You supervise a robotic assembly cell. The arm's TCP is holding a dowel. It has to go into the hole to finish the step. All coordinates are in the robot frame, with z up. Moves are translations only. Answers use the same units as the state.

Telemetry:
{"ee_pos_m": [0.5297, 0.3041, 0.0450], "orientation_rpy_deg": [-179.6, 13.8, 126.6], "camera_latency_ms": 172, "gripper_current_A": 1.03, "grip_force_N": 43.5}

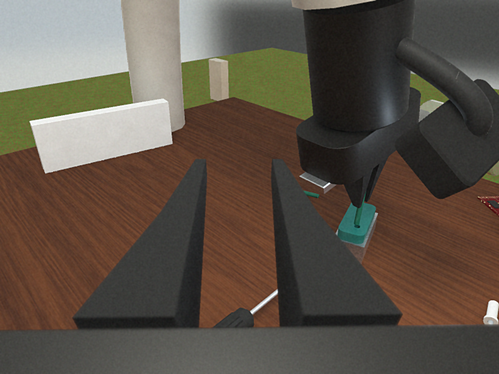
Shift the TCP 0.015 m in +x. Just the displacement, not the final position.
[0.0150, 0.0000, 0.0000]
